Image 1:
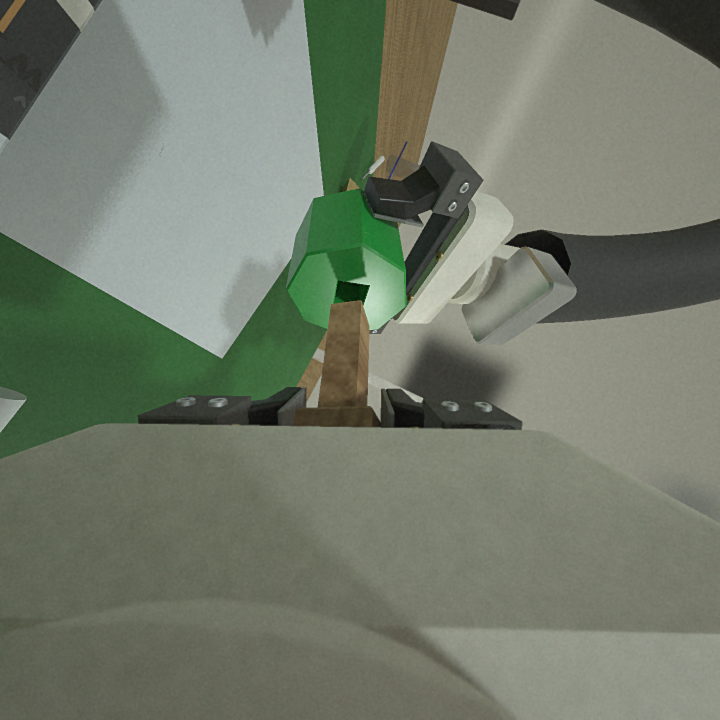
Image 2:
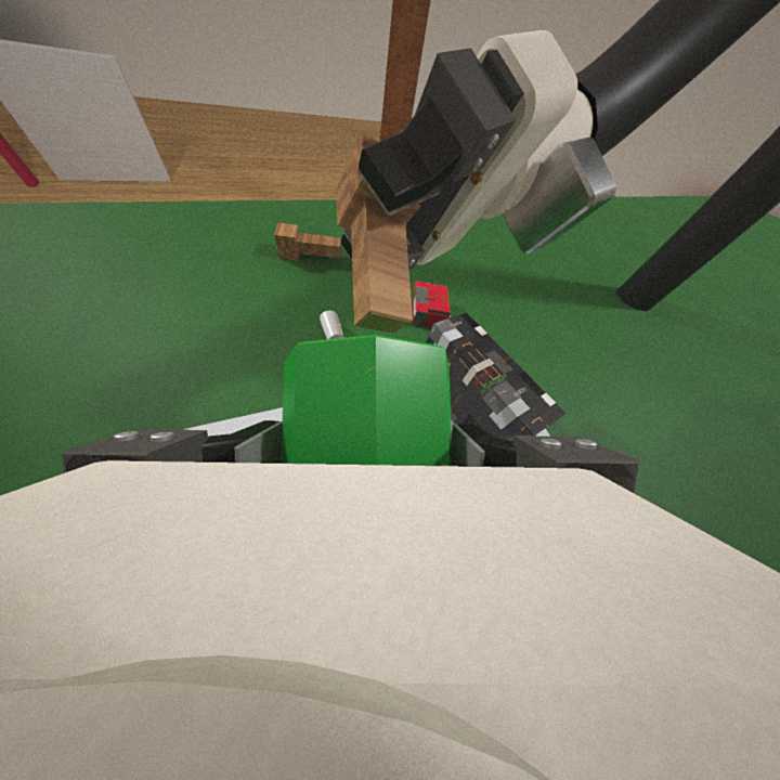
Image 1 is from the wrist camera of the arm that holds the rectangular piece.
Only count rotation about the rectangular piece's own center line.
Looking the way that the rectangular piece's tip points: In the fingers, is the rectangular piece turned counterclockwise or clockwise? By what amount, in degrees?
counterclockwise, 12.8 deg
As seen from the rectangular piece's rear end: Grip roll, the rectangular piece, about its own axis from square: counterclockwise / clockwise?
counterclockwise
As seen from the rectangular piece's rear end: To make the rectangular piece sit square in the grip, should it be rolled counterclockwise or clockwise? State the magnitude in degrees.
clockwise, 12.8 deg
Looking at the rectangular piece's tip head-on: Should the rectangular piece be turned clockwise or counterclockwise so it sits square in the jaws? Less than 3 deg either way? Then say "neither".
counterclockwise
